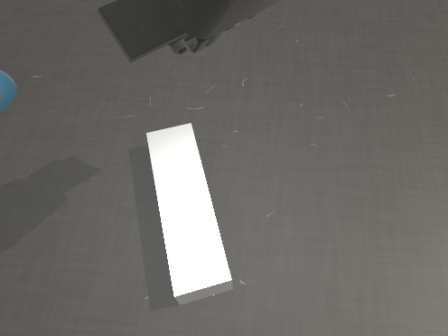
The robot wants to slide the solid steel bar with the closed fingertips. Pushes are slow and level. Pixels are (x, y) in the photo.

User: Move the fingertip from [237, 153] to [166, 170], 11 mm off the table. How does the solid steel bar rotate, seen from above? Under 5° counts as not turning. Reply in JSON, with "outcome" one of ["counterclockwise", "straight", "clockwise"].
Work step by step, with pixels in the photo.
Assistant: In the photo, it goes mostly left.
The center of mass is at [186, 204].
The push's line passes above the center of mass.
Pushing left, above the center of mass, turns it counterclockwise.
Answer: {"outcome": "counterclockwise"}
